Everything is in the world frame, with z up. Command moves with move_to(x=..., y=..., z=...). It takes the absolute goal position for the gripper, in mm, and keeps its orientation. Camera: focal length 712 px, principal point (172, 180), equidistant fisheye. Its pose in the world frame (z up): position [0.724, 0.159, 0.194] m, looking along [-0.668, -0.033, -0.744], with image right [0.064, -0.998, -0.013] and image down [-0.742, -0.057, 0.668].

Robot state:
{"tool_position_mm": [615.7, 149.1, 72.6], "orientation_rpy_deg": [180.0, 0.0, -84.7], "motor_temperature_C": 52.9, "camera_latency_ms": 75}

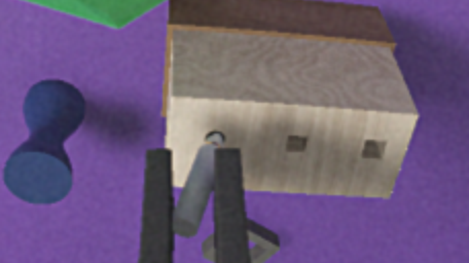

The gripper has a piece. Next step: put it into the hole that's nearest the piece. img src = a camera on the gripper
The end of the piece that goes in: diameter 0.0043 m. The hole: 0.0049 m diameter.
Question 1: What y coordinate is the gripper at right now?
149.1 mm
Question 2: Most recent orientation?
[180.0, 0.0, -84.7]
